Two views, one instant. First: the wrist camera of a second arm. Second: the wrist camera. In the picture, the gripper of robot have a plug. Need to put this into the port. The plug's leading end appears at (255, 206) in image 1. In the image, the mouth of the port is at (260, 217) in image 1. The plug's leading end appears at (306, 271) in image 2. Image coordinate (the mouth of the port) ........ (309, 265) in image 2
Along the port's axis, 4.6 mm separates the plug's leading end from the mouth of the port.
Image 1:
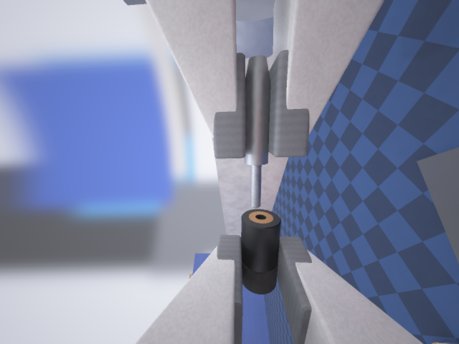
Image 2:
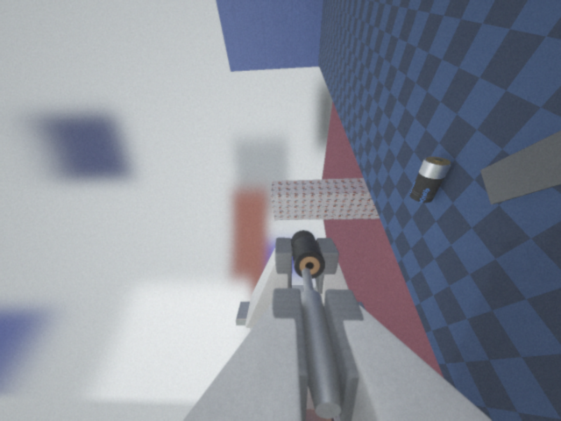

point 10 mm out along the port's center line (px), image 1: (261, 193)
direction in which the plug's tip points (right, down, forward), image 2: [0.03, -0.30, 0.95]
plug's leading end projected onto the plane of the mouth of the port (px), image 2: (305, 265)
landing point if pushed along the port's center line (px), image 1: (255, 217)
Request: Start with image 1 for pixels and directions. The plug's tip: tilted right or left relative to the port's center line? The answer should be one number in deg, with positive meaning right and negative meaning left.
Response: 1
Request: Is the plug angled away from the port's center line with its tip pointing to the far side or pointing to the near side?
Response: far side
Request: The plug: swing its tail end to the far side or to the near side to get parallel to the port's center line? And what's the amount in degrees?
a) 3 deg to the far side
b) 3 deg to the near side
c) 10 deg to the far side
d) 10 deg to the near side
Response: a
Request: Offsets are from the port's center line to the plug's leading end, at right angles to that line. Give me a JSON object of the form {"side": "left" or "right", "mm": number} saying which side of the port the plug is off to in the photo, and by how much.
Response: {"side": "left", "mm": 2.2}
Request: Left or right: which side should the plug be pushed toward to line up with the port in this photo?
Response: right
